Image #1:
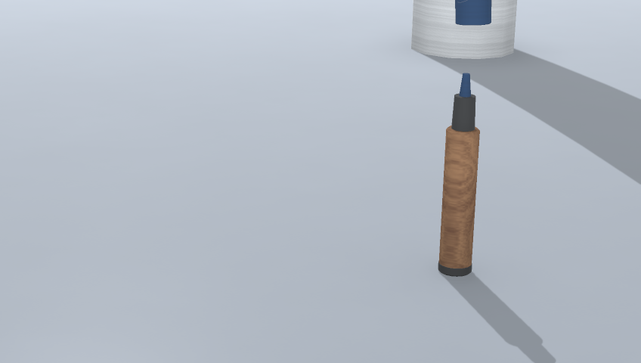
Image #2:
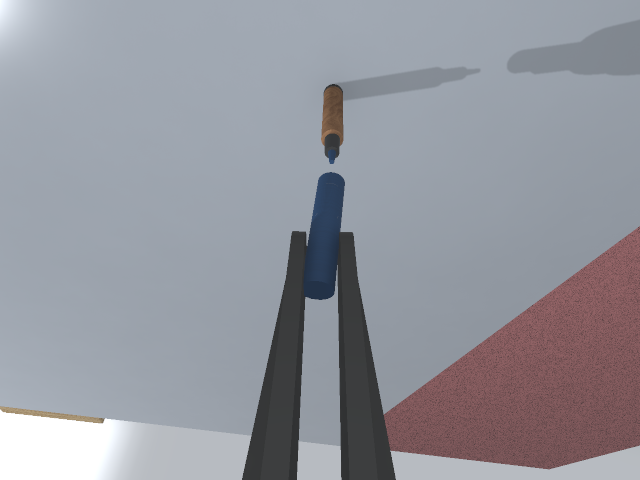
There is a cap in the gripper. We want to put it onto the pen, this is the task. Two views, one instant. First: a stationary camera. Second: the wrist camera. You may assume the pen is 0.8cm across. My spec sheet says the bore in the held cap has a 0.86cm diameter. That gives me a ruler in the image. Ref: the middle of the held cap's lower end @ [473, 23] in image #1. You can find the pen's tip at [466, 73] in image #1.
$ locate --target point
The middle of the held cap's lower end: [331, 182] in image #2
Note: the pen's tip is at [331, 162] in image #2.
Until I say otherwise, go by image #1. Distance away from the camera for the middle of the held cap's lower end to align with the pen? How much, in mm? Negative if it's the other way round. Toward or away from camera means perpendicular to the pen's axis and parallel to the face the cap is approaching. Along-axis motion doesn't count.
-0.2
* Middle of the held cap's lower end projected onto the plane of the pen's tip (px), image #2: [332, 159]
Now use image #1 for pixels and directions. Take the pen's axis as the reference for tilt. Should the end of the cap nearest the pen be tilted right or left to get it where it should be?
left
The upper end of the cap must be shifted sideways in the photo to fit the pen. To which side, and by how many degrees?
Right, 3°
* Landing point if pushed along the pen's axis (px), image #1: [470, 73]
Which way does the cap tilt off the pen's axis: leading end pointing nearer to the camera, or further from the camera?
Nearer
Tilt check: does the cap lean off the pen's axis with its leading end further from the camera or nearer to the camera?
Nearer
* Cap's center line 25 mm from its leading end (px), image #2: [326, 223]
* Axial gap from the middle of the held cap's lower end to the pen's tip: 17.0 mm
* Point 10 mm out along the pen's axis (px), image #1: [468, 44]
